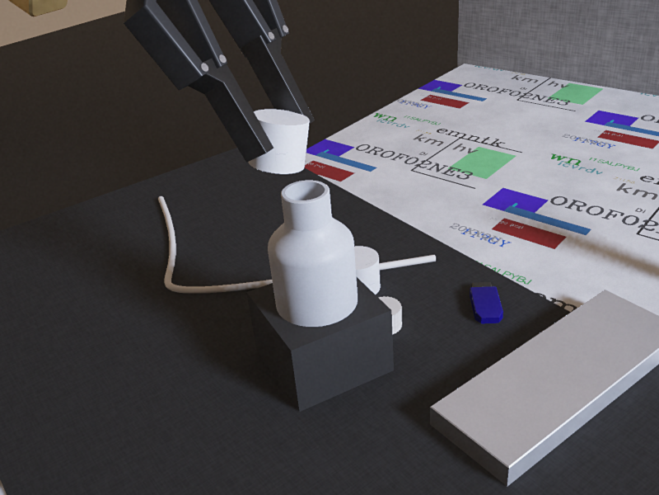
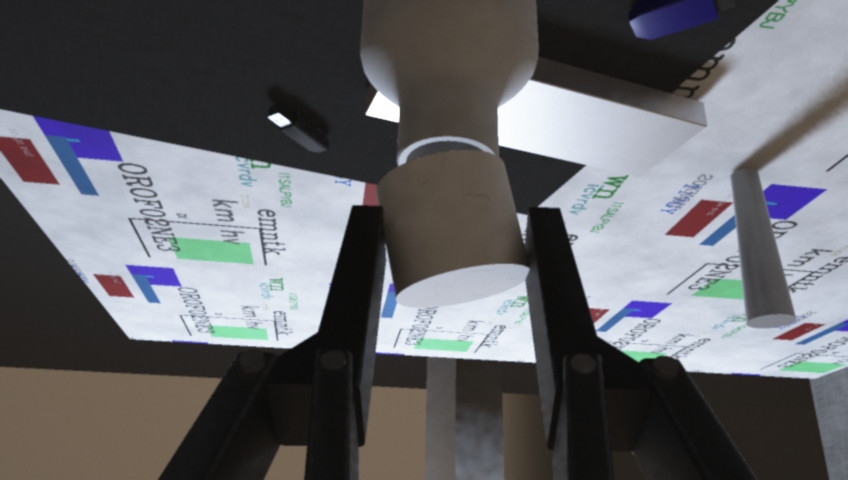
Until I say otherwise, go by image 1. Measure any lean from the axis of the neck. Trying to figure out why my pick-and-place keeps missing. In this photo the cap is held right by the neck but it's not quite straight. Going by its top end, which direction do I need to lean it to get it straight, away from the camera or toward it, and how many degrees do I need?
Toward the camera, 6.2°

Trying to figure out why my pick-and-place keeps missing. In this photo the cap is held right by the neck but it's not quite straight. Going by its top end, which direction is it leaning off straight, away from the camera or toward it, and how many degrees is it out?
Away from the camera, 6.2°

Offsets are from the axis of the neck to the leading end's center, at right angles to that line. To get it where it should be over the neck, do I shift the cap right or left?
right

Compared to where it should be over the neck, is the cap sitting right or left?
left

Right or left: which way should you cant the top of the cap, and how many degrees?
Left, 11.9 degrees

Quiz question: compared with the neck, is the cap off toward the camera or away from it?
Away from it
